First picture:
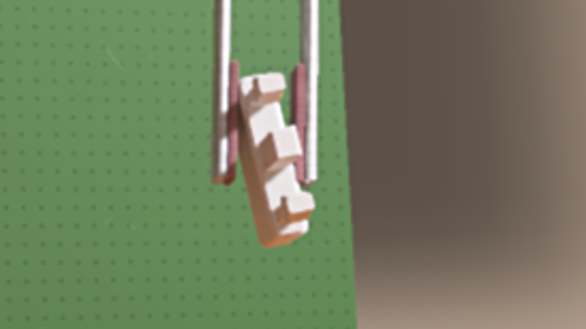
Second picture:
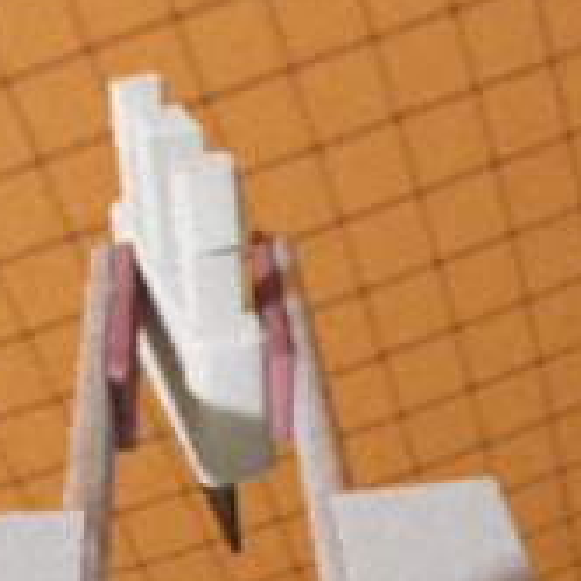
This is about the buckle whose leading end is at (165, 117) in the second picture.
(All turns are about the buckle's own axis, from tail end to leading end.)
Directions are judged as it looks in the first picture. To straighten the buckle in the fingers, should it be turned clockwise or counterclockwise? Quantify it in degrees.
clockwise, 14°

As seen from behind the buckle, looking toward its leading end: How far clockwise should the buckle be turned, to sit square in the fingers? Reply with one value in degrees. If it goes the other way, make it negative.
-14

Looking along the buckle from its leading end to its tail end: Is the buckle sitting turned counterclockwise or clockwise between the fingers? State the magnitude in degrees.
counterclockwise, 14°

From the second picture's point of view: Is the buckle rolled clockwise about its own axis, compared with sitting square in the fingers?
no

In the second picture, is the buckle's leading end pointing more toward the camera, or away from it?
toward
